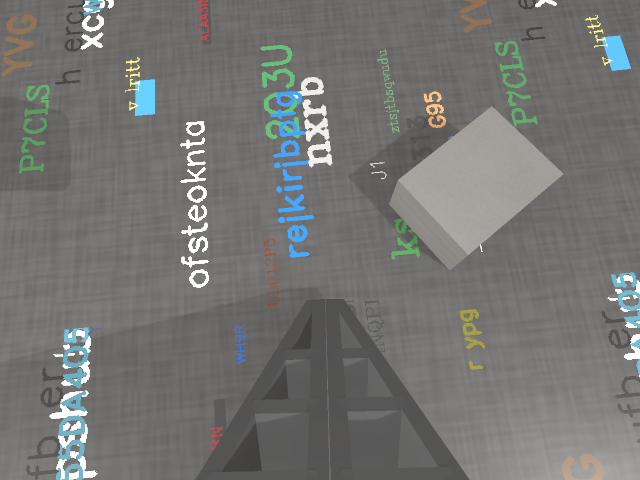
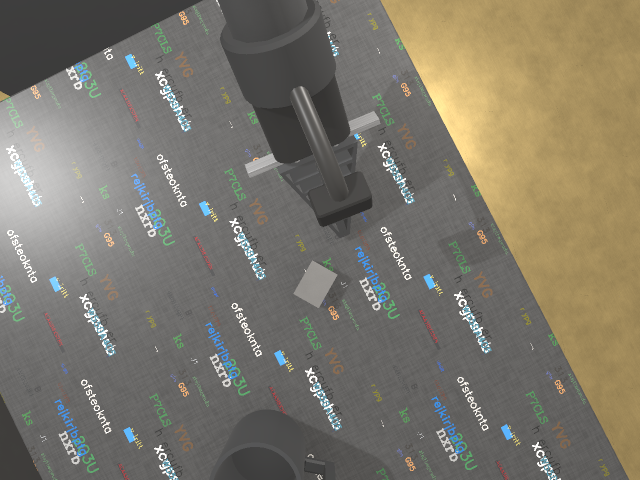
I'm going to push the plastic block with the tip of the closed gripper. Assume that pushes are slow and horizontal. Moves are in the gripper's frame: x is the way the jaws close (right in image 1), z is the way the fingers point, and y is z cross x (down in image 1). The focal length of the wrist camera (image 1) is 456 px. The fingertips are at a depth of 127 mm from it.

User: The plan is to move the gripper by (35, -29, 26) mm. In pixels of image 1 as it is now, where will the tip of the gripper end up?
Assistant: (438, 177)

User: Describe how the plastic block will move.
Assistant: It slides, and turns clockwise by about 20° (seen from above).
